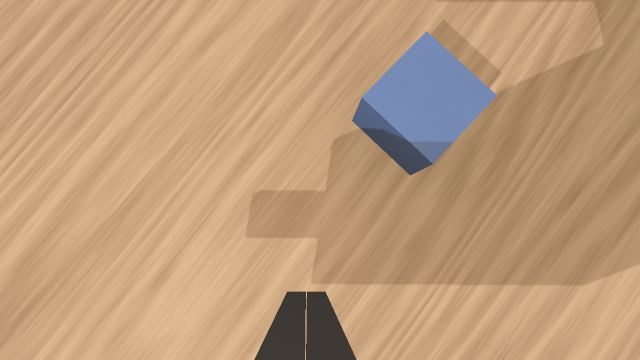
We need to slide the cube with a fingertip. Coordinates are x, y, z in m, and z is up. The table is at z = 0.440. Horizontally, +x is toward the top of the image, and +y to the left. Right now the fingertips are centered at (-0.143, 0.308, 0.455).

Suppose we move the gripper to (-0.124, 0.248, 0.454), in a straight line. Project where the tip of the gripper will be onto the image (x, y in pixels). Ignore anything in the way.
(552, 223)

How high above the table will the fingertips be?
0.014 m

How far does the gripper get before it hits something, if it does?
All the way
